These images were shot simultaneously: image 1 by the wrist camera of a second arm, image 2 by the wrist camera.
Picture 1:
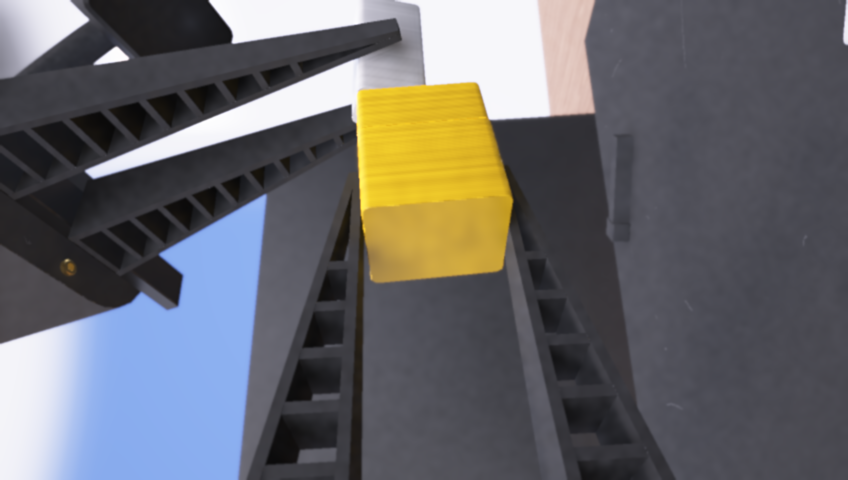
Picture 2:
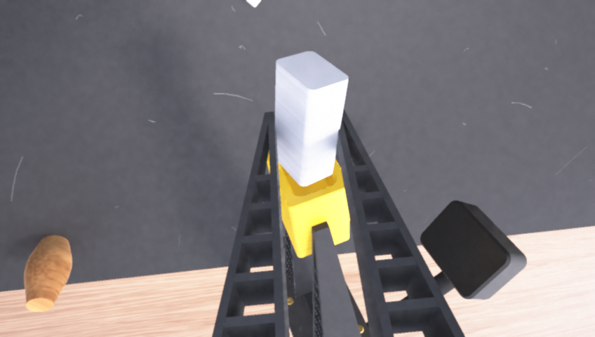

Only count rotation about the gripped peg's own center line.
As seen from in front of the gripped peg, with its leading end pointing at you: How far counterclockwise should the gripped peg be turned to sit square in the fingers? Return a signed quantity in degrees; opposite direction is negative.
30

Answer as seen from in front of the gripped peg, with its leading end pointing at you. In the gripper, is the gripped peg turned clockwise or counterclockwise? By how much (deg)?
Clockwise, 30°

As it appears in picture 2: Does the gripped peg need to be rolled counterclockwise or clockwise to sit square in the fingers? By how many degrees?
Clockwise, 30°
